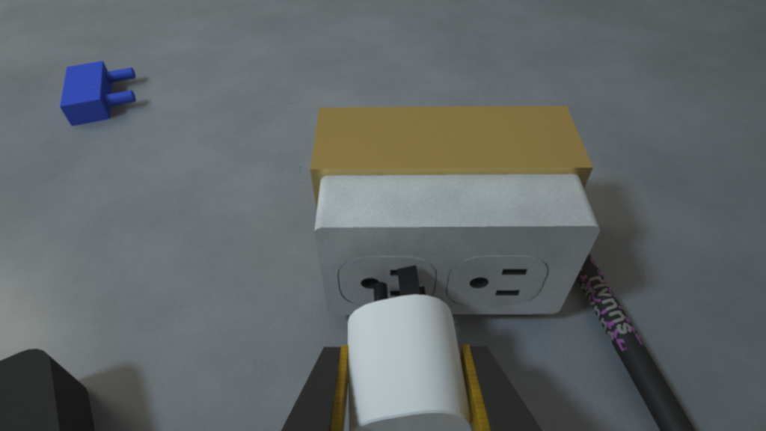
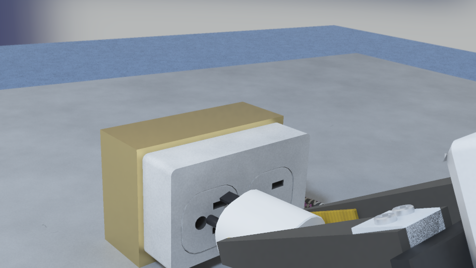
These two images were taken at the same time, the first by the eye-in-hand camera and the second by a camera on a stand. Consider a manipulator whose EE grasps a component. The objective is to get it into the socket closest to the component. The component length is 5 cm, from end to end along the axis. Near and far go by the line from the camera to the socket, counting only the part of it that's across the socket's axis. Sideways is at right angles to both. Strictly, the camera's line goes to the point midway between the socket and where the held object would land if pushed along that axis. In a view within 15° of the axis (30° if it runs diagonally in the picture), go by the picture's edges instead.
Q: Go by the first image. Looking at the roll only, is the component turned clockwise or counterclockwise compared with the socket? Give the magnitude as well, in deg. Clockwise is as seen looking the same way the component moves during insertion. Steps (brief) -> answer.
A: Across its tip, its midline runs from (373, 286) to (420, 276)
Matched to the socket, that would run from (372, 282) to (420, 279)
So it's rolled about 15° counterclockwise
Answer: counterclockwise, 15°
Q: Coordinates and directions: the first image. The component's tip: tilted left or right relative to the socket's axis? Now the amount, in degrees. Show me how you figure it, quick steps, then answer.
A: Tip at (396, 281)
30 mm back along its center line: (404, 364)
If it were straight, that would be at (398, 365)
The difference has a component of 6.1 px right
At about 3.36 px/mm, that's 6.1 / 3.36 = 1.8 mm
Its rear end leans asin(1.8 / 30) = 3° that way, so its tip points left
Answer: left, 3°
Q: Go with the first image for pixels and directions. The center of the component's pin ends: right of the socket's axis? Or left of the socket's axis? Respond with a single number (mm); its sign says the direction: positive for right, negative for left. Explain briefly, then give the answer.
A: Tip at (396, 281), socket at (387, 283)
Gap along the axis ≈ 1.3 mm
Pushed straight in, it lands at (396, 278)
Its miss has a component of 9.5 px right
Scale that way ≈ 2.91 px/mm
Offset = 9.5 / 2.91 = 3.3 mm
Answer: 3.3
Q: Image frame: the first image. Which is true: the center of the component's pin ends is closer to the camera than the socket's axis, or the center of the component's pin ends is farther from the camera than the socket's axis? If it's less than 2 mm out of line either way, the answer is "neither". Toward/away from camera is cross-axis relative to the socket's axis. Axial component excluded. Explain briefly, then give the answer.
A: The first image: tip at (396, 281), socket at (387, 283)
The second image: tip at (218, 212), socket at (211, 219)
Let g be the gap along the axis, d the offset away from the first image's camera, and s the offset to the right in the first image
s ≈ 3.3 mm
In the first image it looks -0.7 mm out along the axis: 0.83 g + 0.56 d - 0.01 s = -0.7
In the second image it looks -4.5 mm across the axis (down is positive): 0.76 d - 0.65 s = -4.5
Solving: g = 1.3 mm, d = -3.1 mm
Answer: closer
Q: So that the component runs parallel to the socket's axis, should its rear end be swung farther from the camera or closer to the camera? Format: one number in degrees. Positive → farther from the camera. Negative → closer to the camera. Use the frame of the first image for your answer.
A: 1
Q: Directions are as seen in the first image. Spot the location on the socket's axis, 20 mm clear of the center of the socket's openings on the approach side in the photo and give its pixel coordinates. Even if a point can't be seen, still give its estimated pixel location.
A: (387, 335)
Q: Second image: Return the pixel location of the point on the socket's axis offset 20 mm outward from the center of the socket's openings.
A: (239, 236)
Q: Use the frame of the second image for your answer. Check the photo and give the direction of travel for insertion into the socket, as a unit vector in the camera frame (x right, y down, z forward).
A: [-0.65, -0.27, 0.71]
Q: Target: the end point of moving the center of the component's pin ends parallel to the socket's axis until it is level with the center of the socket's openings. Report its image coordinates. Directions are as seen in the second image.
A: (216, 211)
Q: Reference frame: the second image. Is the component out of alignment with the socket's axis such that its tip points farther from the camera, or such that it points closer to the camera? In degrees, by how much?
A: closer, 2°
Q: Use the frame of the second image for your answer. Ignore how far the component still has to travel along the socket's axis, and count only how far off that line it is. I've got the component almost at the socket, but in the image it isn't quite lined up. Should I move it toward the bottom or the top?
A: bottom
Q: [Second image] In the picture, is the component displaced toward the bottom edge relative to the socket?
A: No
